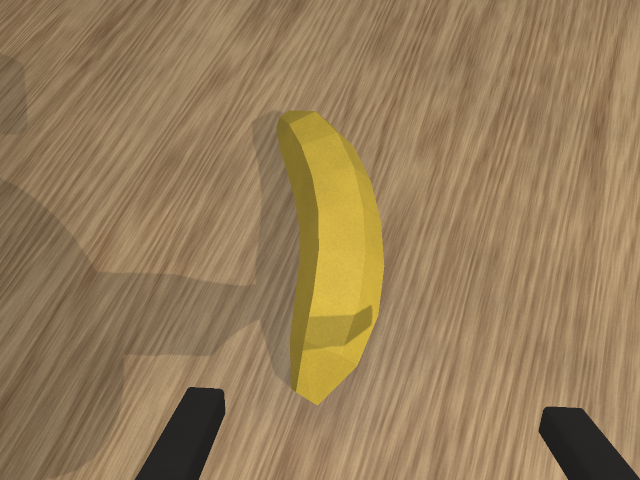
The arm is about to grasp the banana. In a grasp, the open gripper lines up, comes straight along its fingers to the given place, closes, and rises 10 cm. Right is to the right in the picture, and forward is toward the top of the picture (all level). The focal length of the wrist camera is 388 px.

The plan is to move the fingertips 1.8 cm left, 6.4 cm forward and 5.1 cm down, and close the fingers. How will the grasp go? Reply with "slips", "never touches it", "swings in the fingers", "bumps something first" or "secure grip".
secure grip
